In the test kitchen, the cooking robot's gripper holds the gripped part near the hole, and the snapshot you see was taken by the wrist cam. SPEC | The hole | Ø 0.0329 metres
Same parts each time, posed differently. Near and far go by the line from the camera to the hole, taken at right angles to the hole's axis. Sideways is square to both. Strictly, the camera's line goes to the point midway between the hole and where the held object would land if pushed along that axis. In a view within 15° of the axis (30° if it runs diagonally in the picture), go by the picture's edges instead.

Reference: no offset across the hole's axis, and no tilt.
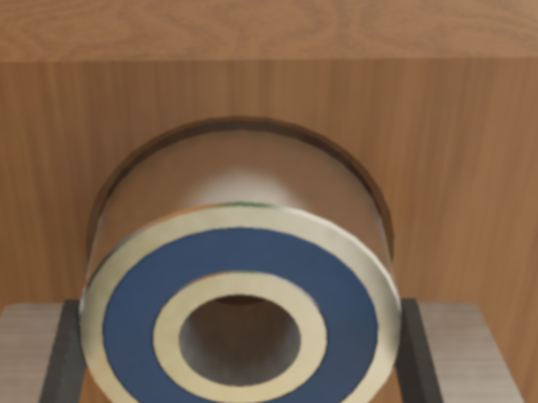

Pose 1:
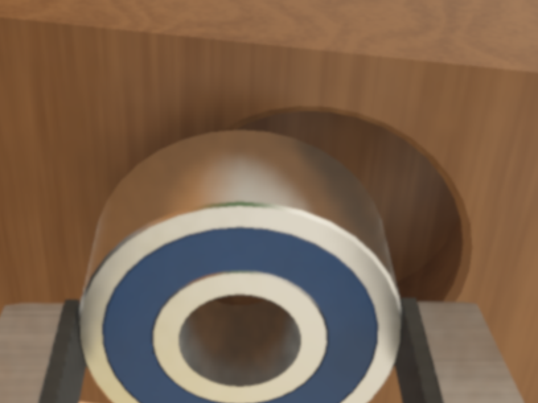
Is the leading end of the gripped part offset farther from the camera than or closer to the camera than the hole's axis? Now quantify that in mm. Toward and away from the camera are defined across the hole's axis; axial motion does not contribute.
2 mm farther

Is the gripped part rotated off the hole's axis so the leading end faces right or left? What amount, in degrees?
12 degrees left

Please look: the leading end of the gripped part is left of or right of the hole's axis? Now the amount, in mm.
8 mm left

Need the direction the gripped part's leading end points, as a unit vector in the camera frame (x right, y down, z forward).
[0.01, -0.66, 0.76]

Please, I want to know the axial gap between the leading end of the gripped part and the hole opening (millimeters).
4

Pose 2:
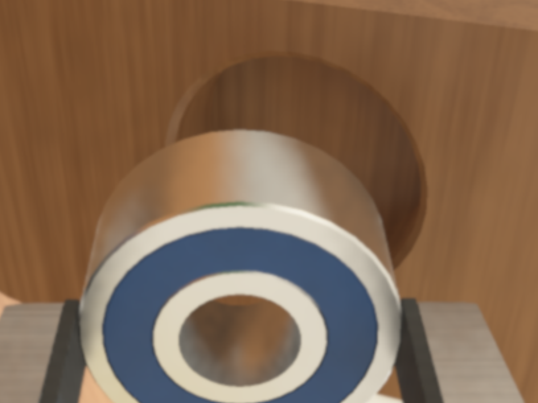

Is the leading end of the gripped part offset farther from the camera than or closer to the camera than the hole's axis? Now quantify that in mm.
0 mm

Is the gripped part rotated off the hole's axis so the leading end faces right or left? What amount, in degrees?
19 degrees left

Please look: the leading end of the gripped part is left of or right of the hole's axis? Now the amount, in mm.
0 mm

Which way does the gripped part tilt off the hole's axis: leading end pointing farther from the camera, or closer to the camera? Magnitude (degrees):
10 degrees farther

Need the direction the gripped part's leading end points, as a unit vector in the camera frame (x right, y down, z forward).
[0.01, -0.66, 0.76]

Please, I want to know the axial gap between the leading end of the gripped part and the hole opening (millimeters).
18

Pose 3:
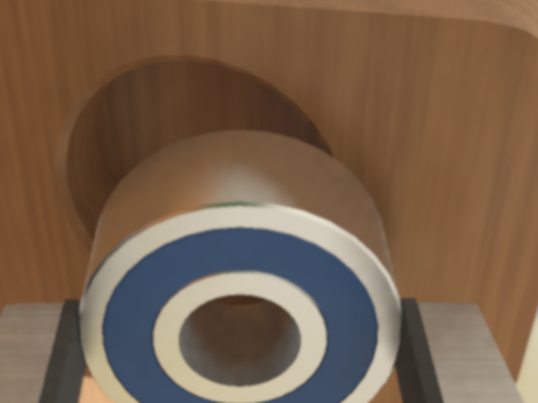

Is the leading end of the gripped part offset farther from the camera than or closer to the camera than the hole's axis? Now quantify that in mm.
1 mm farther

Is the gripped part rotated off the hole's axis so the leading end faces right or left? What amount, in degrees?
12 degrees left

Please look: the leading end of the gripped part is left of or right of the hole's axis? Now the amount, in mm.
8 mm right

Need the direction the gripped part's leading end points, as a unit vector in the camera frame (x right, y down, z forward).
[0.01, -0.66, 0.76]

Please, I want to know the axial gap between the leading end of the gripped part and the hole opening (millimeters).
6

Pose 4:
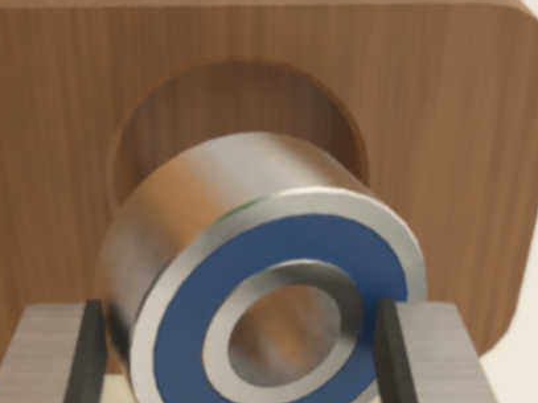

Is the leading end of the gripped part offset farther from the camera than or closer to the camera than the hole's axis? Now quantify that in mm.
0 mm

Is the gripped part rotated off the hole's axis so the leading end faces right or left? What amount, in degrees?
21 degrees left

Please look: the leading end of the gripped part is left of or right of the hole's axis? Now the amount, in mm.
0 mm

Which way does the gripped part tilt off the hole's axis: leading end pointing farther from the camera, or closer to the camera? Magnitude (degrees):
0 degrees

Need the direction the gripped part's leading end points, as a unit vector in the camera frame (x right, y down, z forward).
[-0.34, -0.55, 0.76]

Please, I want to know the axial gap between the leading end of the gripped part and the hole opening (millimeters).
21

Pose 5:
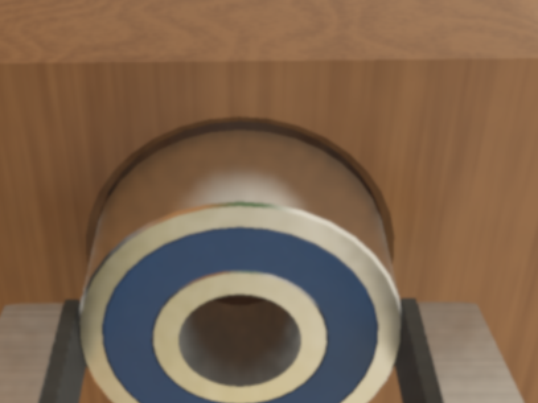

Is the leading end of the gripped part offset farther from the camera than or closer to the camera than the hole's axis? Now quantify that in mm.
0 mm

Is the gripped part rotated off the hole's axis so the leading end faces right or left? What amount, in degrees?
0 degrees

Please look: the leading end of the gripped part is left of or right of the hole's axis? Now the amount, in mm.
0 mm

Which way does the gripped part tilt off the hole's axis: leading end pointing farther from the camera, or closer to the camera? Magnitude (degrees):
0 degrees

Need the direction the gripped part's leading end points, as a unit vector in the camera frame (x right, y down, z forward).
[0.01, -0.66, 0.76]

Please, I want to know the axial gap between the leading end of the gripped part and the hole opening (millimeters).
1

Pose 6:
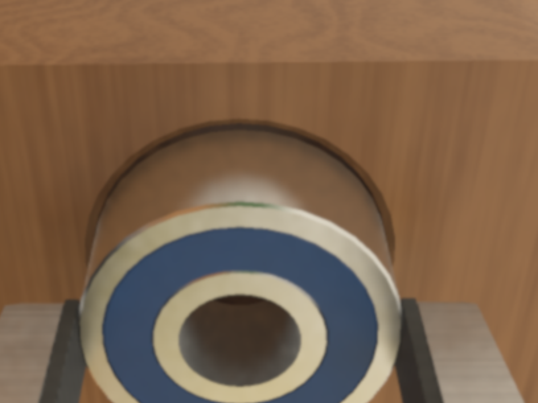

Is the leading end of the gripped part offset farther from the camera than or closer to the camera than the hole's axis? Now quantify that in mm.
0 mm

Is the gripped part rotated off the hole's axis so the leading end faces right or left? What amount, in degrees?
0 degrees

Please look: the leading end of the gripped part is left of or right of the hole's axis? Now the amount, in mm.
0 mm

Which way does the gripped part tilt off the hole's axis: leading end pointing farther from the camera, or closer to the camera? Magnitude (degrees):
0 degrees

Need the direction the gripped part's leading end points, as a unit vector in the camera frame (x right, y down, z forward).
[0.01, -0.66, 0.76]

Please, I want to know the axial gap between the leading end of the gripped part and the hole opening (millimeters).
0

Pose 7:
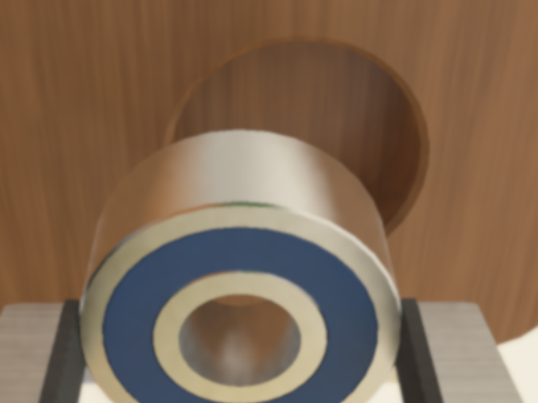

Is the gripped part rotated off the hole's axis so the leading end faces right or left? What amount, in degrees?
0 degrees

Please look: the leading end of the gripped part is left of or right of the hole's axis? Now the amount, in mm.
7 mm left

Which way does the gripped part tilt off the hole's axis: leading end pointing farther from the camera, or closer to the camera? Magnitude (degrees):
0 degrees

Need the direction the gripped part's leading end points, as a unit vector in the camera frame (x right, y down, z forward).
[0.01, -0.65, 0.76]

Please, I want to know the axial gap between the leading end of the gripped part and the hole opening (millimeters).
21
